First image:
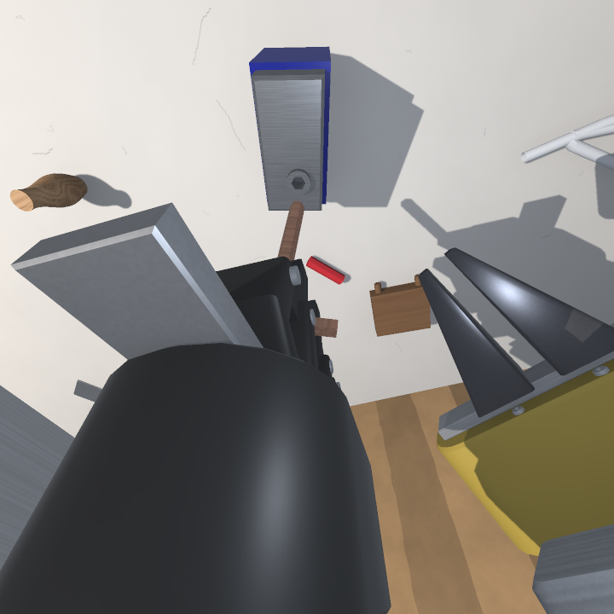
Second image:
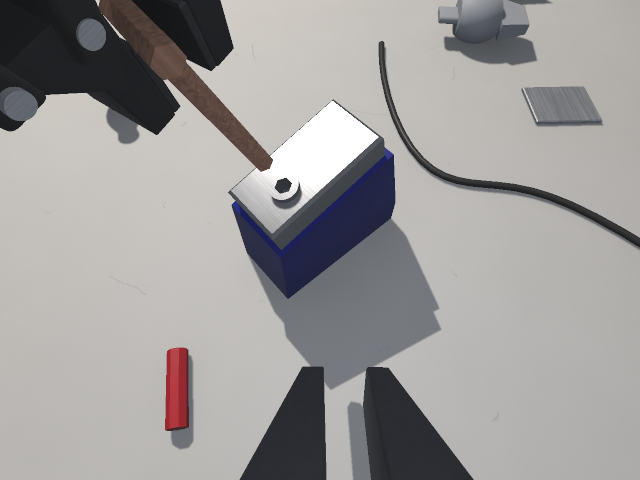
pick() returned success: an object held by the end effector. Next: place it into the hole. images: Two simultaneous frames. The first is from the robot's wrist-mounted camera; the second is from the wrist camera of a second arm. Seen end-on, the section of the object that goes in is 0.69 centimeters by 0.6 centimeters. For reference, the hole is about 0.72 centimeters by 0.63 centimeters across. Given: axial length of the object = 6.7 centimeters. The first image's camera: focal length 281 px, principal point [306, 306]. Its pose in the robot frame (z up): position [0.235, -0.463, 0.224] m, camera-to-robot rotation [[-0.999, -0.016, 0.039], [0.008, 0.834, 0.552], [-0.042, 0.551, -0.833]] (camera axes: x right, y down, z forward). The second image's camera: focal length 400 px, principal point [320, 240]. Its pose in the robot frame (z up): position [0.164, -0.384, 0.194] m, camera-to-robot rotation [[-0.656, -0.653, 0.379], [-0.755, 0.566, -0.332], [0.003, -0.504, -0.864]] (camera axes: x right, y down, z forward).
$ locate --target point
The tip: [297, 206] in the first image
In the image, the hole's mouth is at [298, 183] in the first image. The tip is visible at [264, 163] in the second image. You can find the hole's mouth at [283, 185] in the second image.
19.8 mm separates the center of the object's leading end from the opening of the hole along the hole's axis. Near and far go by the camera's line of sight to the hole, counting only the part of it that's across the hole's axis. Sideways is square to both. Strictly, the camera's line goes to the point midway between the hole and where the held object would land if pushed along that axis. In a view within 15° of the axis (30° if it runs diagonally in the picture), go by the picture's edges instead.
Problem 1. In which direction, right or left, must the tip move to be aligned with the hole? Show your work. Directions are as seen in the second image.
Tip at [264, 163], hole at [283, 185]
Gap along the axis ≈ 19.8 mm
Pushed straight in, it lands at [281, 189]
Its miss has a component of 4.0 px left
Scale that way ≈ 2.56 px/mm
Offset = 4.0 / 2.56 = 1.6 mm
Answer: Right
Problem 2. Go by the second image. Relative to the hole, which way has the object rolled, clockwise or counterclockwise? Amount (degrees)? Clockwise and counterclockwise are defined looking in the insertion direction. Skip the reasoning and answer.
2 degrees clockwise
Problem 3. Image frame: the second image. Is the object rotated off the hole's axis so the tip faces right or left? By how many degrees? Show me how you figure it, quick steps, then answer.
Tip at [264, 163]
50 mm back along its center line: [166, 60]
If it were straight, that would be at [195, 50]
The difference has a component of 29.8 px left
At about 4.33 px/mm, that's 29.8 / 4.33 = 6.9 mm
Its tail end leans asin(6.9 / 50) = 8° that way, so its tip points right
Answer: 8 degrees right
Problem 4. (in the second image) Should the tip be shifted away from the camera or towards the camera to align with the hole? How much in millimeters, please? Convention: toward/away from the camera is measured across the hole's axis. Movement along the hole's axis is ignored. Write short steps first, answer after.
The second image: tip at [264, 163], hole at [283, 185]
The first image: tip at [297, 206], hole at [298, 183]
Let g be the gap along the axis, d the offset away from the second image's camera, and s the offset to the right in the second image
s ≈ -1.6 mm
In the second image it looks 9.6 mm out along the axis: 0.54 g + 0.84 d + 0.01 s = 9.6
In the first image it looks 1.0 mm across the axis (right is positive): -1.0 d + 0.05 s = 1.0
Solving: g = 19.5 mm, d = -1.1 mm
Answer: 1.1 mm away
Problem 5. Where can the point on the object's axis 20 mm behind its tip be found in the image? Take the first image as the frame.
[291, 235]
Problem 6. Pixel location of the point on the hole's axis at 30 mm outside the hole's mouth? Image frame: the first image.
[294, 214]
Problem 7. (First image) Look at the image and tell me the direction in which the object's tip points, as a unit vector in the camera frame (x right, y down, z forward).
[0.12, -0.82, 0.56]
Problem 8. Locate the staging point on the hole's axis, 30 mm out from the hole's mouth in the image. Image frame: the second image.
[257, 142]
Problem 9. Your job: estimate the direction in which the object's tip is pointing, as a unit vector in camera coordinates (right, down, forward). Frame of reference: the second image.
[0.33, 0.31, 0.89]
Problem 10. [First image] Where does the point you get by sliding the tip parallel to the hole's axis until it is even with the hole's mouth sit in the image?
[299, 186]
